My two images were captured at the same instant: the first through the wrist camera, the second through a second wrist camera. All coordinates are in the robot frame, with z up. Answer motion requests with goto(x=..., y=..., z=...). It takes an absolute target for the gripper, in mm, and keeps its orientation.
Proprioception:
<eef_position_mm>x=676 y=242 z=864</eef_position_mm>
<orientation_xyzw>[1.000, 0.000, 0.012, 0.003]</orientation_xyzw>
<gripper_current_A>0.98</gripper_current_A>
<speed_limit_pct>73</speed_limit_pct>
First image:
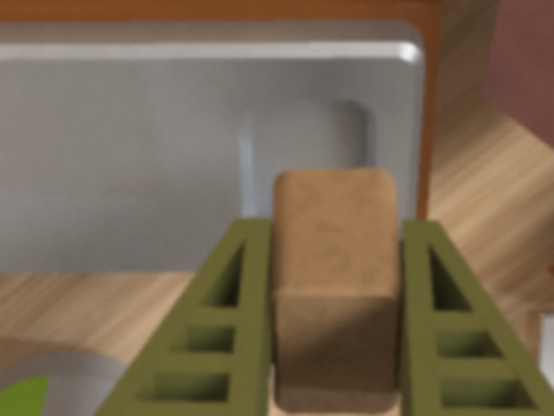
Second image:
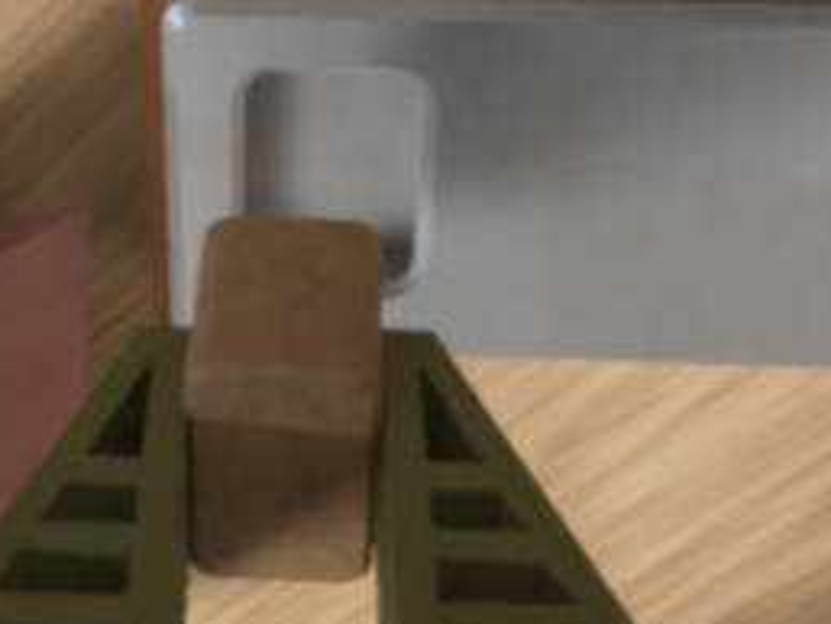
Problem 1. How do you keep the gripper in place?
goto(x=676, y=242, z=864)
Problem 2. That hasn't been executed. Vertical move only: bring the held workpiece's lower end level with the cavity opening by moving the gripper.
goto(x=676, y=242, z=848)
